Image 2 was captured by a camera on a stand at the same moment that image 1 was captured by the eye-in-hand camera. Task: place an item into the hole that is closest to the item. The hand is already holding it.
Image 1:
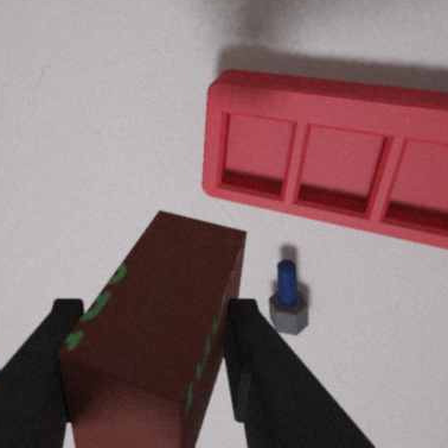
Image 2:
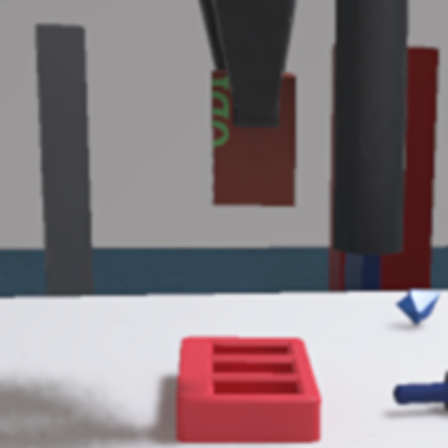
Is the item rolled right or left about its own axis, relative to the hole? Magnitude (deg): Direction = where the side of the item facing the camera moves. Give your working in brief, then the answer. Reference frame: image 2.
Across its tip, its midline runs from (213, 201) to (292, 203)
Matched to the hole, that would run from (213, 201) to (292, 203)
So it's rolled about 0°
Answer: 0 degrees
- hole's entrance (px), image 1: (253, 157)
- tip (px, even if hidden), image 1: (199, 264)
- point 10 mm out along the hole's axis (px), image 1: (248, 168)
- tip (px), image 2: (253, 202)
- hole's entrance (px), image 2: (255, 384)
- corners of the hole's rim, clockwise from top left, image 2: (212, 376), (296, 376), (300, 393), (212, 393)
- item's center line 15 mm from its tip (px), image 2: (253, 161)
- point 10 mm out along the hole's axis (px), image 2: (255, 359)
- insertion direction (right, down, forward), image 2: [-0.04, 0.95, 0.30]
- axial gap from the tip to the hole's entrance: 70.1 mm
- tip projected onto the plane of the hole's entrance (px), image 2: (253, 385)
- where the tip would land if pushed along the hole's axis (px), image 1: (252, 154)
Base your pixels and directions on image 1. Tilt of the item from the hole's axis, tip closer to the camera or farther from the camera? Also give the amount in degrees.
0 degrees
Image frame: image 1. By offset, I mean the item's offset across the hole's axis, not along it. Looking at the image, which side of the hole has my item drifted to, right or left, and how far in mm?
Left, 0.9 mm
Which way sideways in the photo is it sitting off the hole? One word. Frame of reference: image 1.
left
